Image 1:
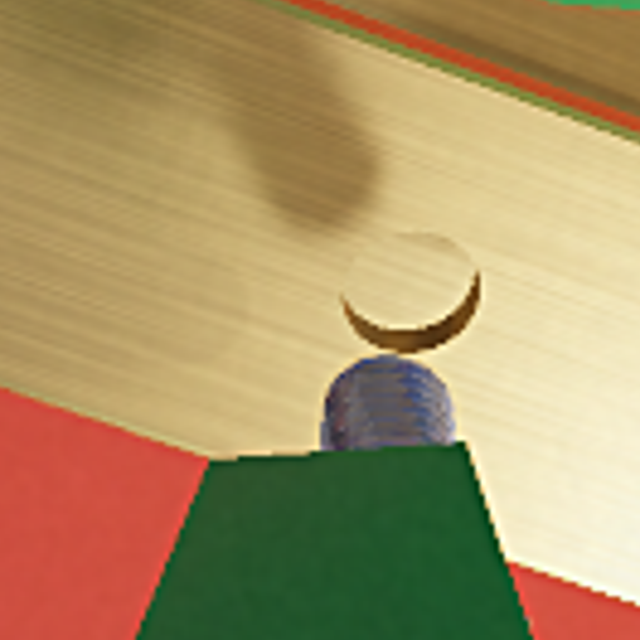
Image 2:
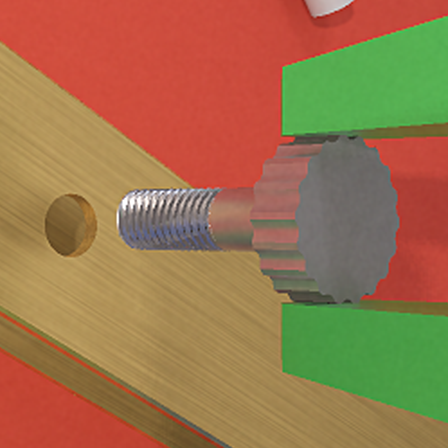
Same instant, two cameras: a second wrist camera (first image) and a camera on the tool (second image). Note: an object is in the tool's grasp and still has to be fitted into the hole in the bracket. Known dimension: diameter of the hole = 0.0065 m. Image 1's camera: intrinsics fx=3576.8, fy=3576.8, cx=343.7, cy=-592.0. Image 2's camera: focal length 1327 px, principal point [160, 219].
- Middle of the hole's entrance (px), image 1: [411, 292]
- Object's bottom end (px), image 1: [387, 408]
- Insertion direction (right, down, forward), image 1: [-0.09, -0.30, 0.95]
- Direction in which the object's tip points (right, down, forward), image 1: [0.01, -0.30, 0.95]
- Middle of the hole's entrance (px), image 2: [71, 225]
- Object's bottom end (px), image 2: [136, 219]
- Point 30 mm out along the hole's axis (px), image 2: [274, 223]
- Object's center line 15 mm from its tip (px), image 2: [251, 219]
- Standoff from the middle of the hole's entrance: 8.3 mm
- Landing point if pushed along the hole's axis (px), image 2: [87, 220]
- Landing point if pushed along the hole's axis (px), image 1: [369, 308]
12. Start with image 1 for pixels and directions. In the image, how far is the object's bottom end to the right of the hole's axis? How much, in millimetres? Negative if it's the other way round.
-2.1
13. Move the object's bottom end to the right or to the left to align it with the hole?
Right
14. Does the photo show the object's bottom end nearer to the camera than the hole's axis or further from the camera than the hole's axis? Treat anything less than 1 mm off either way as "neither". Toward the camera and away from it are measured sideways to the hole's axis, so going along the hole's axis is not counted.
neither
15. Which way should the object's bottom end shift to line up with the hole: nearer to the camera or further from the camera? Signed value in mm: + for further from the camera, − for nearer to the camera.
-0.4
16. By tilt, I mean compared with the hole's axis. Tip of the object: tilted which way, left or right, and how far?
6° to the right
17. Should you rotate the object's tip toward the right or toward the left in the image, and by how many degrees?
Toward the left, 6°
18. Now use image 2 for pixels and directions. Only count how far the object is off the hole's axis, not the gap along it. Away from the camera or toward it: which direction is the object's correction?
Toward the camera.
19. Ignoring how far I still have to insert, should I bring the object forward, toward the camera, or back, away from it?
I should bring it forward.
